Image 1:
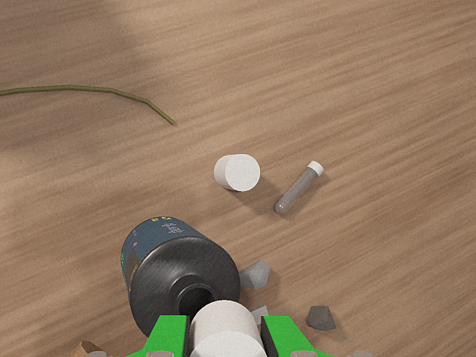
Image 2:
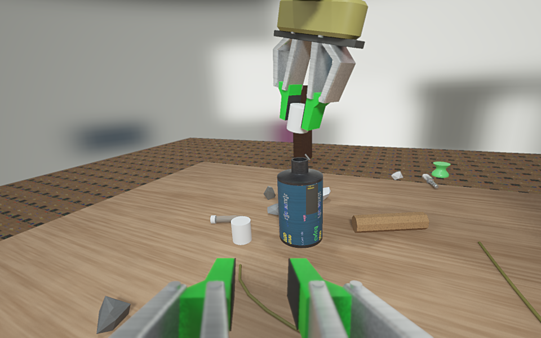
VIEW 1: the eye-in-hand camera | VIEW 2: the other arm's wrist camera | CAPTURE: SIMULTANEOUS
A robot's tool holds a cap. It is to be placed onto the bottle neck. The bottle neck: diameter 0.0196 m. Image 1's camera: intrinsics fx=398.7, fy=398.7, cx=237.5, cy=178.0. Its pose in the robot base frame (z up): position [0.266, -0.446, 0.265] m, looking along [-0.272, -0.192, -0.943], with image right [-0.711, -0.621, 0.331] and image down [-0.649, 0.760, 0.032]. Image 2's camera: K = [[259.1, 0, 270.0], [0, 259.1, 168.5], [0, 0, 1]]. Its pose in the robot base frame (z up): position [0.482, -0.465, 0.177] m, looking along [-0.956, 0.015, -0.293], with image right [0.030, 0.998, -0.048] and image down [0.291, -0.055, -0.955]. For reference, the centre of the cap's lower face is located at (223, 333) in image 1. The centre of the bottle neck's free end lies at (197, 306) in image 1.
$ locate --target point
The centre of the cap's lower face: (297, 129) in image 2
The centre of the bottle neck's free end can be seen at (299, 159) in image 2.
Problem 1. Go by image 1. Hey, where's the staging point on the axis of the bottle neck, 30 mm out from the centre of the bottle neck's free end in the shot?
(216, 334)
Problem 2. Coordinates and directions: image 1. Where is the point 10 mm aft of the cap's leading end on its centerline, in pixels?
(224, 346)
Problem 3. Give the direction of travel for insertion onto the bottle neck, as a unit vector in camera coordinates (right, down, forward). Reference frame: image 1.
[-0.33, -0.03, 0.94]
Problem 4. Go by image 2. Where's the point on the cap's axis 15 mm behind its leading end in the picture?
(299, 116)
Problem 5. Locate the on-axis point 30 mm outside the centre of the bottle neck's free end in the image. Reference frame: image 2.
(299, 133)
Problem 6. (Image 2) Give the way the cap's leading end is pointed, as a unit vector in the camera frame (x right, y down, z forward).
[-0.12, 0.88, 0.46]
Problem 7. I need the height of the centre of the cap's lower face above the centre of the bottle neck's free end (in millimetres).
34.3
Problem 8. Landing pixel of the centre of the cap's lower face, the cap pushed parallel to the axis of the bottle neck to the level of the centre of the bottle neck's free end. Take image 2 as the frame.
(297, 159)
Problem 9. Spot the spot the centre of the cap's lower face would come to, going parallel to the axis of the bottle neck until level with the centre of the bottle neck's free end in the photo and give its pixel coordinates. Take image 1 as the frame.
(199, 301)
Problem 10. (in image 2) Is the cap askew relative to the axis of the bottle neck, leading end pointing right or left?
Left
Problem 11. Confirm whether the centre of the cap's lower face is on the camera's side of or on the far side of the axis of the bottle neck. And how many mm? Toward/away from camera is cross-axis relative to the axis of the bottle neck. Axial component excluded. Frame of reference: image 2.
0.6 mm to the camera's side
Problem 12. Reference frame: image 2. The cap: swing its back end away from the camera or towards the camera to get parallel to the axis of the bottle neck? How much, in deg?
10 degrees away
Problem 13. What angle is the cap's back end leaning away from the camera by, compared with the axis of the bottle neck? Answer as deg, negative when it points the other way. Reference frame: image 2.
-10
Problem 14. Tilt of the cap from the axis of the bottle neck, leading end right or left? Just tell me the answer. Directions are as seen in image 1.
Right
